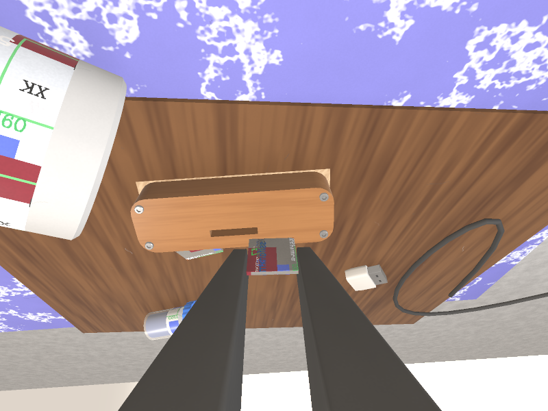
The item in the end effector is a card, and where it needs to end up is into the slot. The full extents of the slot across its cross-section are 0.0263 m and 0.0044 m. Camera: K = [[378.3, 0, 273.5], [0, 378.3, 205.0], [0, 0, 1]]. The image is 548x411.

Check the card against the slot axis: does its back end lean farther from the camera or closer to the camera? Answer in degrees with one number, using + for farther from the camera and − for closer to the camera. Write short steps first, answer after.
If it were straight, the card would be seen about 35° from end-on
It's seen about 28° from end-on
Its back end leans 35 - 28 = 7° closer to the camera, so its leading end points farther from the camera
Answer: -7

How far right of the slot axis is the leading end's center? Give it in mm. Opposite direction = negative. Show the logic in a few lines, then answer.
Leading end at [271, 239], slot at [233, 232]
Gap along the axis ≈ 7.5 mm
Pushed straight in, it lands at [271, 232]
Its miss has a component of 37.4 px right
Scale that way ≈ 1.81 px/mm
Offset = 37.4 / 1.81 = 20.7 mm
Answer: +20.7
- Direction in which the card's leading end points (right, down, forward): [-0.02, -0.39, 0.92]
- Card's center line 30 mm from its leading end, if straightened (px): [272, 276]
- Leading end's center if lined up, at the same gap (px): [233, 239]
